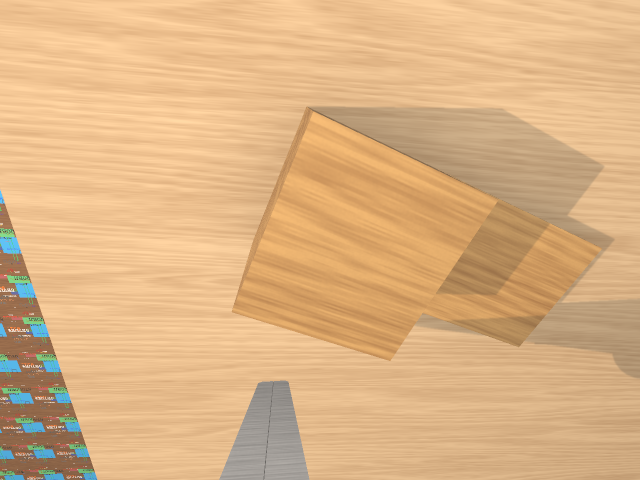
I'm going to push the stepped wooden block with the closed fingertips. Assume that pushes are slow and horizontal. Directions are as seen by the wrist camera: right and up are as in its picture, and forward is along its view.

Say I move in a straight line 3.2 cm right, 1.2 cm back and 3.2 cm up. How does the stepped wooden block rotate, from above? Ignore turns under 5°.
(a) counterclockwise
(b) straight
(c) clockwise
b

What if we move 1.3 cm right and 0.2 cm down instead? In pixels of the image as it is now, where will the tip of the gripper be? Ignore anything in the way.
[309, 392]

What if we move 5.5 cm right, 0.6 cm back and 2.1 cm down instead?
[435, 457]

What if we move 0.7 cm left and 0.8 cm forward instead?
[257, 377]

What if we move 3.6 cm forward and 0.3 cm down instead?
[285, 358]

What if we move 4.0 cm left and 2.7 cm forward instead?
[193, 358]

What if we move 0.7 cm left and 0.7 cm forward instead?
[258, 377]
